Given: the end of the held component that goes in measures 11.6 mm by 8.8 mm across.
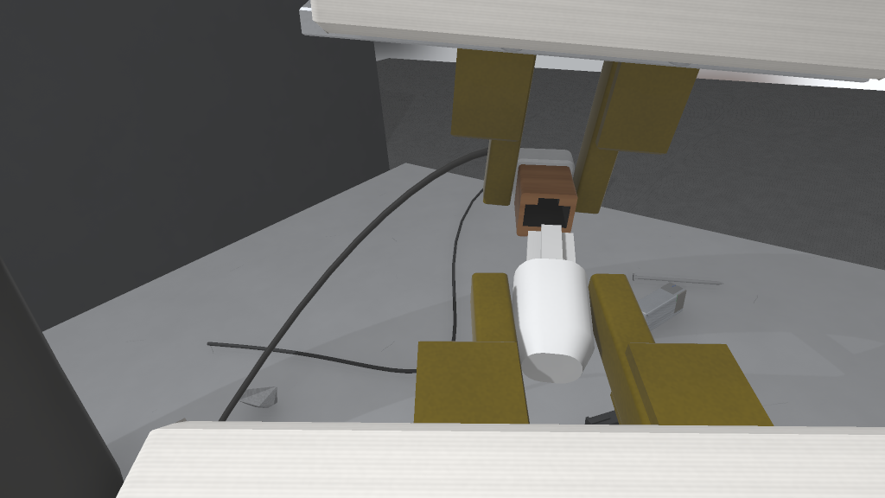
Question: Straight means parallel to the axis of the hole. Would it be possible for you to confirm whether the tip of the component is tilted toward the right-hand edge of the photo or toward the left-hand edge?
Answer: It is tilted toward the right-hand edge.

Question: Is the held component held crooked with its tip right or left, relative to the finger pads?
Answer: Right

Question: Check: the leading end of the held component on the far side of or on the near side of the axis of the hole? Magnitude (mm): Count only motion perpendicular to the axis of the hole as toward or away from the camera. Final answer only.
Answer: Far side, 2.0 mm

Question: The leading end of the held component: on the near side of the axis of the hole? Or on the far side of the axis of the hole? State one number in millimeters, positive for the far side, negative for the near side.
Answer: 2.0

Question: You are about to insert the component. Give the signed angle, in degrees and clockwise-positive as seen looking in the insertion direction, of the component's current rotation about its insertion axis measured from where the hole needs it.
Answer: -3.2°

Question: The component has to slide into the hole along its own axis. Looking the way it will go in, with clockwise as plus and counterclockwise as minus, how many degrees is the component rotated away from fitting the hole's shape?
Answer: -3.2°

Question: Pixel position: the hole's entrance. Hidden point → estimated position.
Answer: x=546, y=216

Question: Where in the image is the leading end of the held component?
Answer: x=549, y=241

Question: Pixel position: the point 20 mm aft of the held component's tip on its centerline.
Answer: x=550, y=292

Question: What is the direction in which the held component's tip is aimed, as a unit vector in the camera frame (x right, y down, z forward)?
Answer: [0.16, -0.61, 0.78]

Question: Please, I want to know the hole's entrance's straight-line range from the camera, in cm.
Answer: 14.2 cm

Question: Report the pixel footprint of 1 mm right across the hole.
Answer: 3.7

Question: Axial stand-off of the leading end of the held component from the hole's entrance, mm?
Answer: 9.0 mm

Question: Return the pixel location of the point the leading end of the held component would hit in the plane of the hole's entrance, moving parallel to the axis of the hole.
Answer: x=546, y=222

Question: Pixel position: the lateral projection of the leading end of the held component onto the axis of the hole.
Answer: x=549, y=235

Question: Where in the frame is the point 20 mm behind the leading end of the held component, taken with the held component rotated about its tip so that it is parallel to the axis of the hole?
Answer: x=557, y=292
